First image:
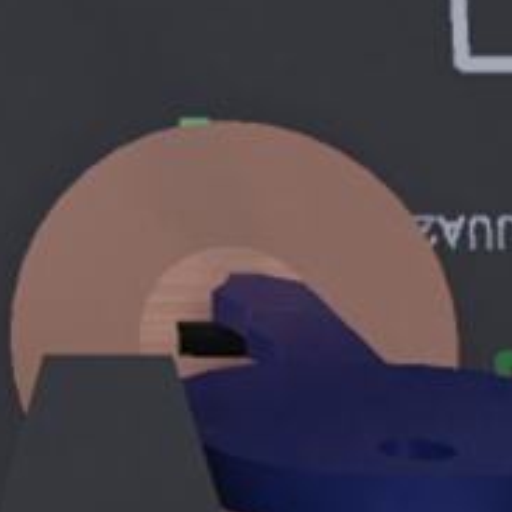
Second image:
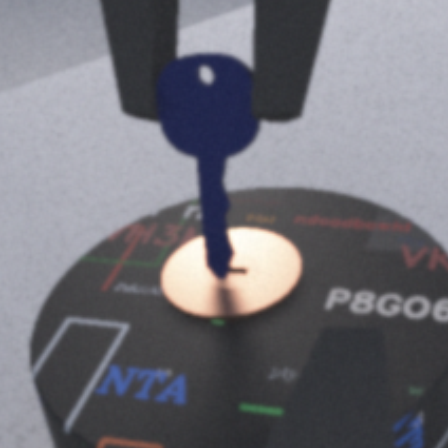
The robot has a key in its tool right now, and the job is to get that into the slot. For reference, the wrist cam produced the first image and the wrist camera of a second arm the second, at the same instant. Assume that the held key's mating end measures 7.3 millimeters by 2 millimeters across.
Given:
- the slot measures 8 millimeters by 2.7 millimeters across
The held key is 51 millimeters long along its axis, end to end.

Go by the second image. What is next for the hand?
Tilt the key's back end 4° to the left and 19° nearer to the camera, pivoting on its leading end. Move the key 2.3 mm to the right and 3.0 mm further from the camera. Then push it straight in.
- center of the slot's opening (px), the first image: (232, 338)
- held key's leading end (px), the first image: (243, 287)
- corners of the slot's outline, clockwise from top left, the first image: (176, 319), (288, 320), (289, 357), (177, 357)
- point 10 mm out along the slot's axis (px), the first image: (250, 324)
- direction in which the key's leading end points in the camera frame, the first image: [0.00, -0.10, 1.00]
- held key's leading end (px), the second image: (222, 277)
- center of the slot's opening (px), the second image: (231, 270)
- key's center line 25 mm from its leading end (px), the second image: (214, 171)
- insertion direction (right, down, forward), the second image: [0.08, 0.84, 0.54]
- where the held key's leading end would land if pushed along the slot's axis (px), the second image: (222, 279)
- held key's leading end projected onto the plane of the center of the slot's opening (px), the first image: (242, 288)
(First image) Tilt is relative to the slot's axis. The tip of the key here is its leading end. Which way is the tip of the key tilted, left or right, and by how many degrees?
Left, 3 degrees
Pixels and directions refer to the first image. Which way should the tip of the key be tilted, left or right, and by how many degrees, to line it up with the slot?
Right, 3 degrees
